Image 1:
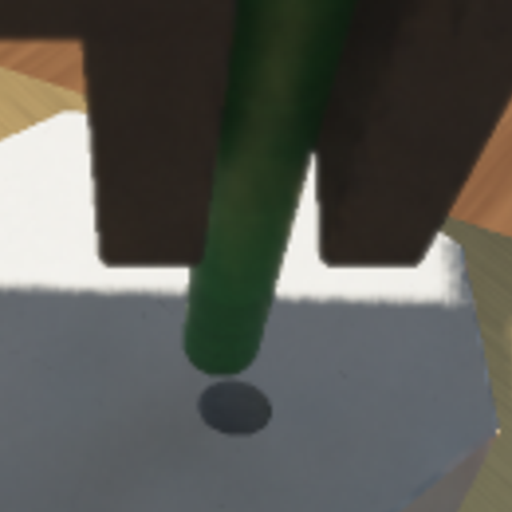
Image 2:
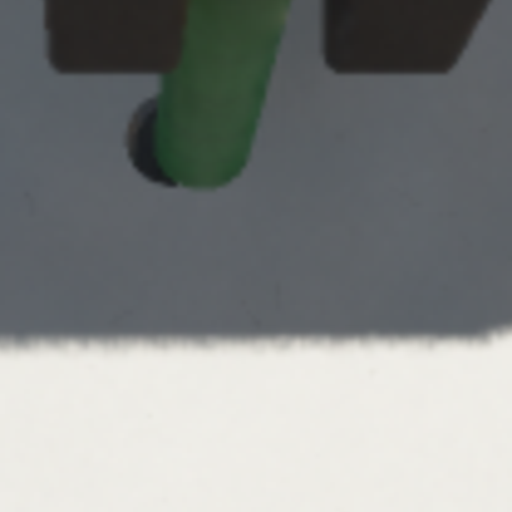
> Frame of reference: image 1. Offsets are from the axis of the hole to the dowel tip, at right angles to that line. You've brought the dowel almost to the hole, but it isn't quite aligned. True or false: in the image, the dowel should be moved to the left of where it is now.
False

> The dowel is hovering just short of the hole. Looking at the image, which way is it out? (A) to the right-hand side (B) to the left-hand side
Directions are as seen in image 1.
B

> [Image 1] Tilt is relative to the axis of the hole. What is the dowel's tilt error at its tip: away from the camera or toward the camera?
The tip is off by 23.1° away from the camera.

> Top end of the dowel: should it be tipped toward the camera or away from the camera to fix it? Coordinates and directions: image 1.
away
